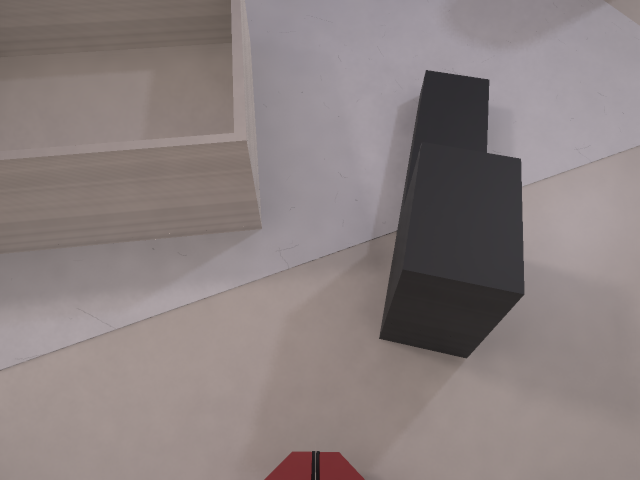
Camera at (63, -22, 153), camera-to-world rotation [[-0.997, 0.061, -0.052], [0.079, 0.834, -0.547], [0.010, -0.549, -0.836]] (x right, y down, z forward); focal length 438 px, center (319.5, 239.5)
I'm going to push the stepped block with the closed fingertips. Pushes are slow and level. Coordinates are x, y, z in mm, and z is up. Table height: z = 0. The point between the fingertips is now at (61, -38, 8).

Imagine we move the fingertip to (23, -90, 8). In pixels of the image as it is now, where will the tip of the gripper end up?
(409, 296)

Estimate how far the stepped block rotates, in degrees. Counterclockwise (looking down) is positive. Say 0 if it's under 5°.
0

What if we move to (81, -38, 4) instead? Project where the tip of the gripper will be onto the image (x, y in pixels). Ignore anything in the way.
(250, 469)
